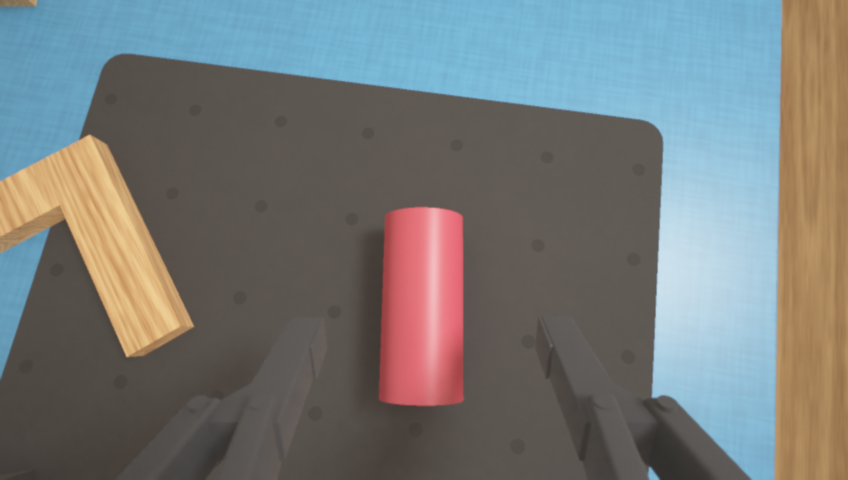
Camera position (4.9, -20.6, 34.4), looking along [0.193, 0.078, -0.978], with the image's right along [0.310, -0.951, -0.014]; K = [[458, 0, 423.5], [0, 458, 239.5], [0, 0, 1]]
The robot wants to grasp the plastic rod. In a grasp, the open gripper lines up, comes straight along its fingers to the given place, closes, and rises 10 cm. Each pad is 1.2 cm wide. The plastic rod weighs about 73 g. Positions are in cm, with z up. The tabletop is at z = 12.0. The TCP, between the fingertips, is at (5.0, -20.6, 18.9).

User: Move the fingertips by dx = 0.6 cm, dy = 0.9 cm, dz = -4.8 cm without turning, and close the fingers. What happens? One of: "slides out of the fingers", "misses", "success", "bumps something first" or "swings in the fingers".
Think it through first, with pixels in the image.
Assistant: Open fingertips: (336, 313) and (496, 312)
Their height above the table: 2.1 cm
Way in: clear.
The fingers overlap it by 2.2 cm from their tips.
Width at the pads: 3.5 cm
Once gripped, the pads press on it about 5° from head-on.
Weight: about 73 g
Center of mass: (422, 305)
The pads can hold that.
Answer: success

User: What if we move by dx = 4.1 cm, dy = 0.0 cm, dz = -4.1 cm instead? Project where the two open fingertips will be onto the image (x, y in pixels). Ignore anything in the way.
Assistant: (379, 242) and (540, 241)

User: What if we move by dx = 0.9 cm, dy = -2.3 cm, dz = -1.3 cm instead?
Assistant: (401, 327) and (596, 327)

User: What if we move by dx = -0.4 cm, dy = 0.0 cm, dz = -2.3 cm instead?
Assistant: (335, 343) and (520, 343)

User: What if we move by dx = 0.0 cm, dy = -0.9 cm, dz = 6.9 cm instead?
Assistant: (287, 345) and (669, 344)

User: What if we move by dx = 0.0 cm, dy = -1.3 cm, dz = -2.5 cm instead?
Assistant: (372, 344) and (555, 344)

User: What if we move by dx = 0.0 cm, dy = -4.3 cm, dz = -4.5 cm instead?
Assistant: (444, 366) and (611, 366)

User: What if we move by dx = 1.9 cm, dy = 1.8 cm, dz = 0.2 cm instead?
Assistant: (293, 263) and (500, 262)
